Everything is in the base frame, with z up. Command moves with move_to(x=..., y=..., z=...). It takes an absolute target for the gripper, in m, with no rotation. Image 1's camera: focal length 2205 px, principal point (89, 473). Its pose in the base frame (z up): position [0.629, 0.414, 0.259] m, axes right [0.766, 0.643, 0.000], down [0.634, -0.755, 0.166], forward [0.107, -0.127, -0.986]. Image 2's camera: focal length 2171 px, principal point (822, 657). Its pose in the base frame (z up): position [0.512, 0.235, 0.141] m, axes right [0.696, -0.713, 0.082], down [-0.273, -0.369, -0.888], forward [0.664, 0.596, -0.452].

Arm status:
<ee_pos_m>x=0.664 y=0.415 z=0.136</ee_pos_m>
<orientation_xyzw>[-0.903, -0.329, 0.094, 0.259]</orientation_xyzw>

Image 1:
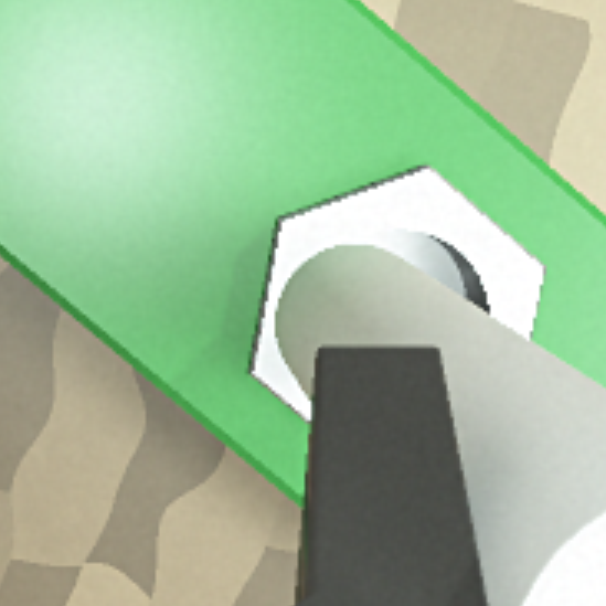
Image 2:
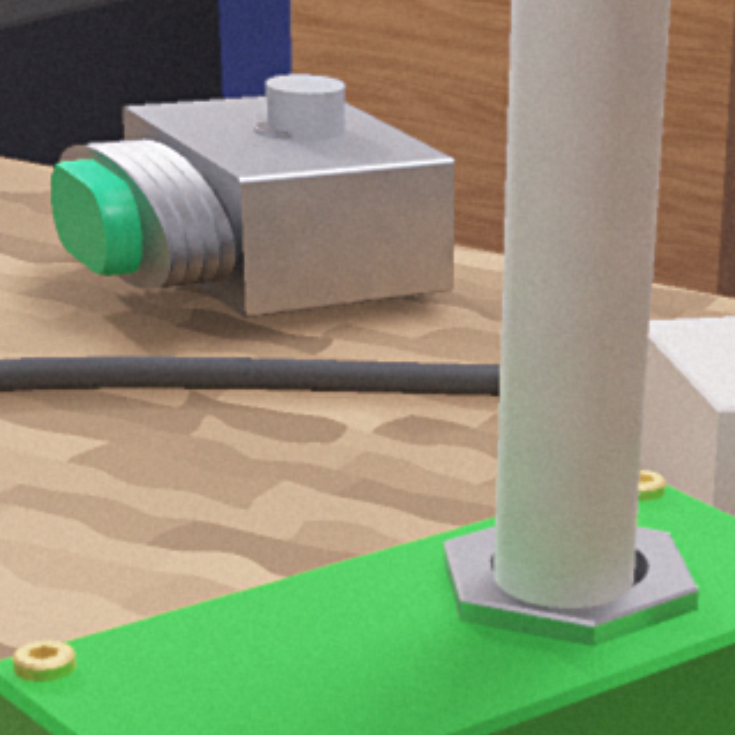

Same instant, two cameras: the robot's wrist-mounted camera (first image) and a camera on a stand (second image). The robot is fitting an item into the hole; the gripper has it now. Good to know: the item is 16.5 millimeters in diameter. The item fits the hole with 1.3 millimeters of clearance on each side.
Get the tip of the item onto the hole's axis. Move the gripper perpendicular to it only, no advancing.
move_to(x=0.668, y=0.418, z=0.136)
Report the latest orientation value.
[-0.903, -0.329, 0.094, 0.259]
